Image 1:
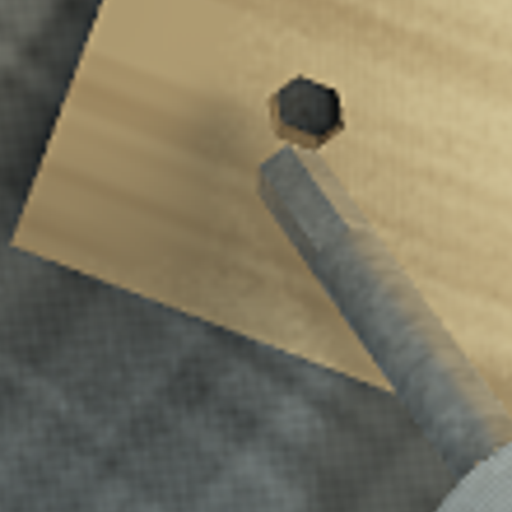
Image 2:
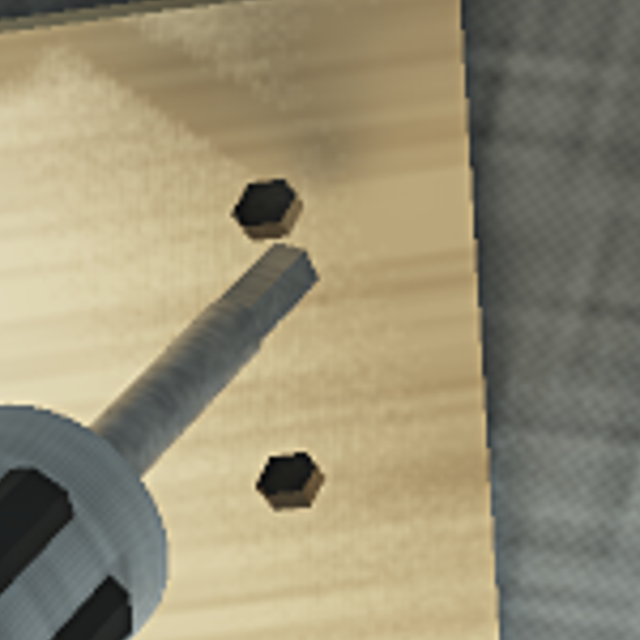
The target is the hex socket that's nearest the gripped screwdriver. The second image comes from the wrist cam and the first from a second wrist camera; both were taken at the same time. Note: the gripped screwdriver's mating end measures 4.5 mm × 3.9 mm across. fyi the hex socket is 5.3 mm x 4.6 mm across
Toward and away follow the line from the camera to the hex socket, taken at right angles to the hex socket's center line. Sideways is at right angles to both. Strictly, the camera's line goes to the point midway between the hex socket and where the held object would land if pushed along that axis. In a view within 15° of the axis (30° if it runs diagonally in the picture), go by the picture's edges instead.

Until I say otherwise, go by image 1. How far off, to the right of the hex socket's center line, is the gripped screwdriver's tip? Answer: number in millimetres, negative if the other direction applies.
0
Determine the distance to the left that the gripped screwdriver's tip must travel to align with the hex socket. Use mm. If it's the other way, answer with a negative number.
0
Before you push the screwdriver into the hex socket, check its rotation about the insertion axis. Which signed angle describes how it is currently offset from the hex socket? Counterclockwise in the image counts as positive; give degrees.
-8°
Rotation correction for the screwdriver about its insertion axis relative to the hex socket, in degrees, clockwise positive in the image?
-8
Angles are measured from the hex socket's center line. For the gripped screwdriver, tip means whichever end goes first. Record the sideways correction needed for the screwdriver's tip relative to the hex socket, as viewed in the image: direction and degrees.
Right, 35°
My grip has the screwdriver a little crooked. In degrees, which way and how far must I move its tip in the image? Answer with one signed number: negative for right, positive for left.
-35°
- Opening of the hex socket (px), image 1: (306,113)
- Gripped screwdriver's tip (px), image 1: (286,171)
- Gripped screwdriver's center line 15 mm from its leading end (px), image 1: (382,305)
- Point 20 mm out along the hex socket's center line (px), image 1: (247,233)
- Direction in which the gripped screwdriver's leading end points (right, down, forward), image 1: [-0.51, -0.49, 0.71]
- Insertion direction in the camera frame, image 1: [0.00, -0.32, 0.95]
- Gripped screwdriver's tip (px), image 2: (290,268)
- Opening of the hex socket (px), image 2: (268,210)
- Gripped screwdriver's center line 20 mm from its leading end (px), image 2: (169,395)
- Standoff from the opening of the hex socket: 10 mm
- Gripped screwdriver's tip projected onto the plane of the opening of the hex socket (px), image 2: (261,211)
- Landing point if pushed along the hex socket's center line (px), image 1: (313,115)
